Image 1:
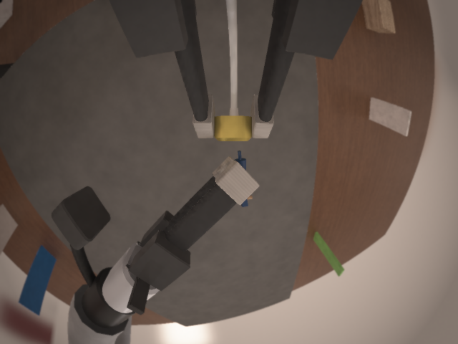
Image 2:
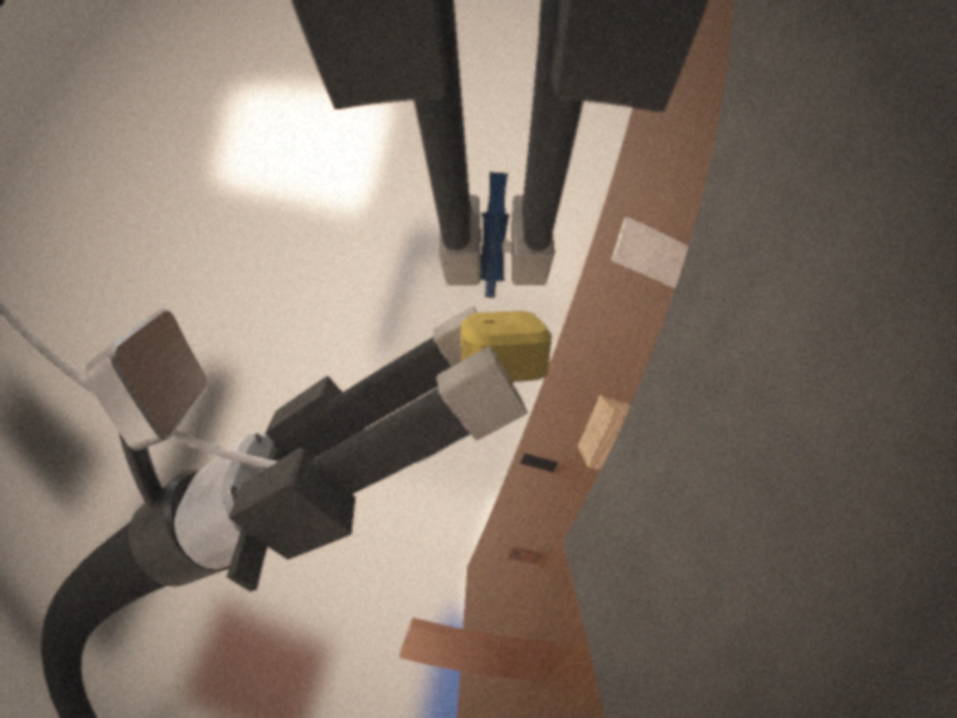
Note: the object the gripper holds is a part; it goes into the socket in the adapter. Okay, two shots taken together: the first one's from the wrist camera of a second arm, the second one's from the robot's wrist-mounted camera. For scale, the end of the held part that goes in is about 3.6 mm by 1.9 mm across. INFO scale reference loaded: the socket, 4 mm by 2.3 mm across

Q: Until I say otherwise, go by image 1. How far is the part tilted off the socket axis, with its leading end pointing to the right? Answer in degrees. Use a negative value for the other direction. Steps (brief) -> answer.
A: Leading end at [239, 151]
30 mm back along its center line: [243, 191]
If it were straight, that would be at [238, 192]
The difference has a component of 4.3 px to the right
At about 1.37 px/mm, that's 4.3 / 1.37 = 3.1 mm
Its back end leans asin(3.1 / 30) = 6° that way, so its leading end points to the left
So: -6
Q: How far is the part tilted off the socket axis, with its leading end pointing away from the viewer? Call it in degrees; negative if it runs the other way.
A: -4
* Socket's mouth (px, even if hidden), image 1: [233, 140]
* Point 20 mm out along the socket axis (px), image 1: [233, 169]
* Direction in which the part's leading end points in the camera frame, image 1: [-0.11, -0.94, -0.32]
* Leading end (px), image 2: [489, 297]
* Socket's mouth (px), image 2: [489, 321]
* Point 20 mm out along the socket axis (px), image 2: [490, 262]
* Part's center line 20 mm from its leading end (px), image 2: [494, 237]
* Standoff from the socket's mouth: 7.2 mm
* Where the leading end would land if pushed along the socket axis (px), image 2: [489, 317]
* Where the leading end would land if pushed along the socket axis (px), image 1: [239, 140]
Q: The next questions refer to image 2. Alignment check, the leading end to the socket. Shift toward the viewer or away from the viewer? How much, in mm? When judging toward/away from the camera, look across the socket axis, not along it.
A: 3.7 mm toward
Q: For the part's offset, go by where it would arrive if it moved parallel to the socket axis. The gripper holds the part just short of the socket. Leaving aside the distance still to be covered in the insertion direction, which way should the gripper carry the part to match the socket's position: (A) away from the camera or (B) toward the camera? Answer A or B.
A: B
